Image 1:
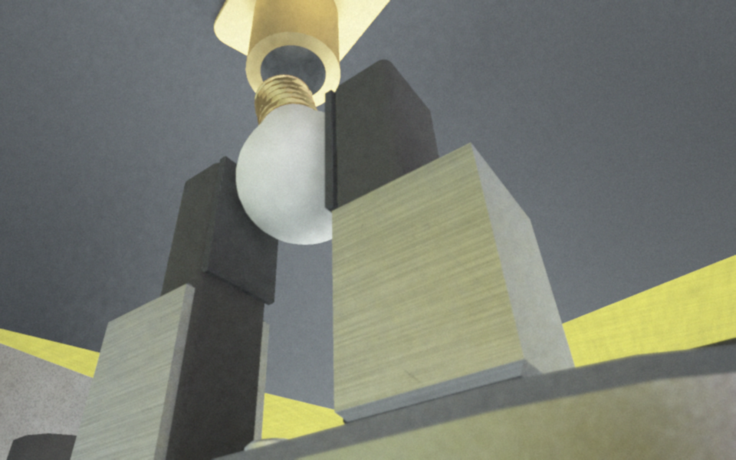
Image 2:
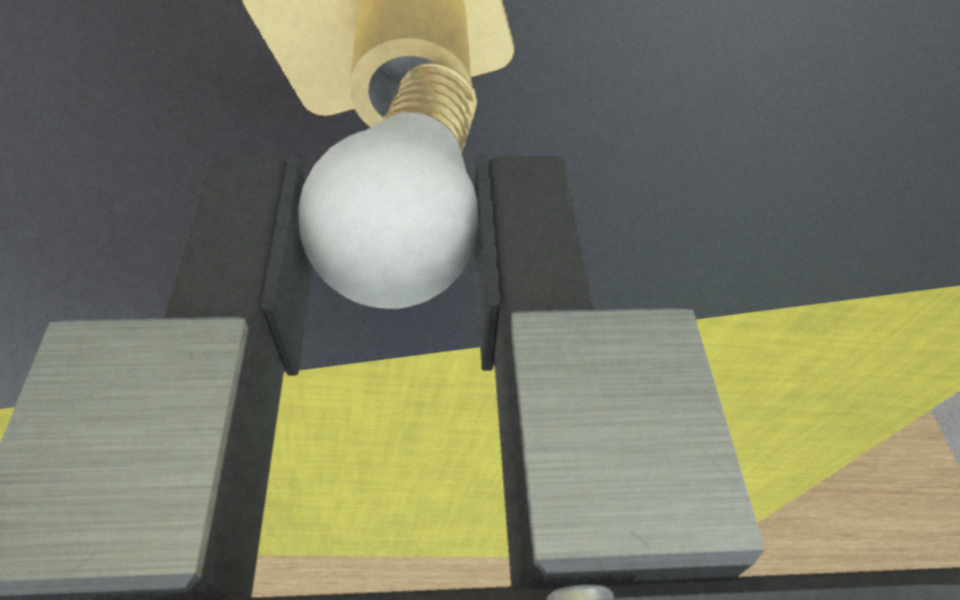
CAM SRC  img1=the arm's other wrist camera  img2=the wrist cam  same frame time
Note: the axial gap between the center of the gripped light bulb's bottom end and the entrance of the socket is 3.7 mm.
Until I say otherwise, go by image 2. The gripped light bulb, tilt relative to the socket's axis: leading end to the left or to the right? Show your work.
Leading end at [439, 96]
30 mm back along its center line: [390, 218]
If it were straight, that would be at [442, 222]
The difference has a component of 51.8 px to the left
At about 6.83 px/mm, that's 51.8 / 6.83 = 7.6 mm
Its back end leans asin(7.6 / 30) = 15° that way, so its leading end points to the right
Final answer: right

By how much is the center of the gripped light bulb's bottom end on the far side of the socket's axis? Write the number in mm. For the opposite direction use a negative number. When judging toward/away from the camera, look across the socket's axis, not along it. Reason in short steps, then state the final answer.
Image 2: leading end at [439, 96], socket at [411, 93]
Image 1: leading end at [283, 100], socket at [293, 73]
Let g be the gap along the axis, d the offset away from image 2's camera, and s the offset to the right in image 2
s ≈ 4.9 mm
In image 2 it looks 0.3 mm out along the axis: 0.59 g + 0.8 d - 0.03 s = 0.3
In image 1 it looks 6.2 mm out along the axis: 0.6 g - 0.59 d + 0.55 s = 6.2
Solving: g = 3.7 mm, d = -2.2 mm
Final answer: -2.2
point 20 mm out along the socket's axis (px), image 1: [290, 132]
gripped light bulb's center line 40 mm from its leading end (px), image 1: [314, 210]
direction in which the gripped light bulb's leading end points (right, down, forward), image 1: [-0.25, -0.67, 0.70]
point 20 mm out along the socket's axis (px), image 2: [410, 169]
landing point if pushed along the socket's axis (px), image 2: [438, 83]
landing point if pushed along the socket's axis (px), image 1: [283, 90]
